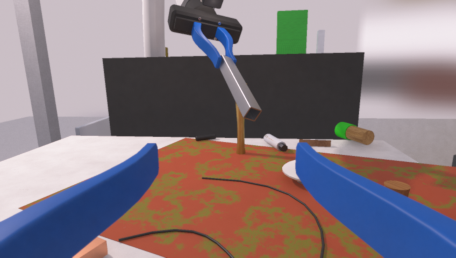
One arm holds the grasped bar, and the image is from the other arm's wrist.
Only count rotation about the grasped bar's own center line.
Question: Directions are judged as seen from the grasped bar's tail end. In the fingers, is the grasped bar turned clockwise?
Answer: no
